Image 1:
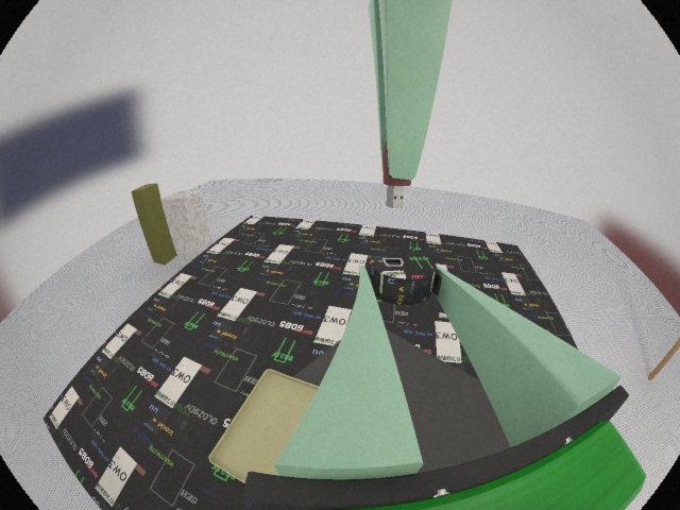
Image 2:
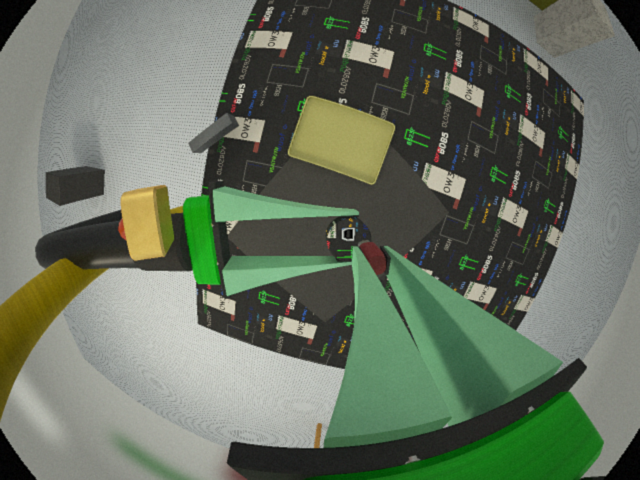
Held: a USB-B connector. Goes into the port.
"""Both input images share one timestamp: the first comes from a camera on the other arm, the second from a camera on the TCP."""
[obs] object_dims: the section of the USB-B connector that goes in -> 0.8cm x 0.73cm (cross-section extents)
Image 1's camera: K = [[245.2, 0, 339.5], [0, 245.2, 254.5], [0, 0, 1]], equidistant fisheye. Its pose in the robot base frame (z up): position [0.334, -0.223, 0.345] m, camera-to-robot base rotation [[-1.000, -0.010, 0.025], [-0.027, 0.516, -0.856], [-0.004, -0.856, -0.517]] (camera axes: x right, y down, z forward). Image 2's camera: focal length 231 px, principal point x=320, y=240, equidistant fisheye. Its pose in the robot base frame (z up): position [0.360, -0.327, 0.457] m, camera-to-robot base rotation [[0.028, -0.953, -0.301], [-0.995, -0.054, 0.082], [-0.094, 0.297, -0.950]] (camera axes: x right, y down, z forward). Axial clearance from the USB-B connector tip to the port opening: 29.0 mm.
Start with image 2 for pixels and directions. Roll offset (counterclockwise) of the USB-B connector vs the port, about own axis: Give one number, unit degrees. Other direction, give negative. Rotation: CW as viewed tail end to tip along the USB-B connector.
8

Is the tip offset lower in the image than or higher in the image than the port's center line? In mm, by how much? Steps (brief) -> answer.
Tip at x=363, y=245, port at x=348, y=234
Gap along the axis ≈ 29.0 mm
Pushed straight in, it lands at x=355, y=234
Its miss has a component of 0.2 px toward the bottom of the picture
Scale that way ≈ 1.17 px/mm
Offset = 0.2 / 1.17 = 0.2 mm
Answer: 0.2 mm lower

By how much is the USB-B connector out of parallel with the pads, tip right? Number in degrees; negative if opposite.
-1
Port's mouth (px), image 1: x=393, y=262
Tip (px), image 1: x=395, y=207
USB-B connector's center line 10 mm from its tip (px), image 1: x=396, y=188
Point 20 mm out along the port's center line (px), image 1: x=396, y=226
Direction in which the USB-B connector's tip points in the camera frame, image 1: [0.00, 0.92, 0.39]
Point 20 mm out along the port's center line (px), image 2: x=352, y=241
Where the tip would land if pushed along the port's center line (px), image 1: x=391, y=257
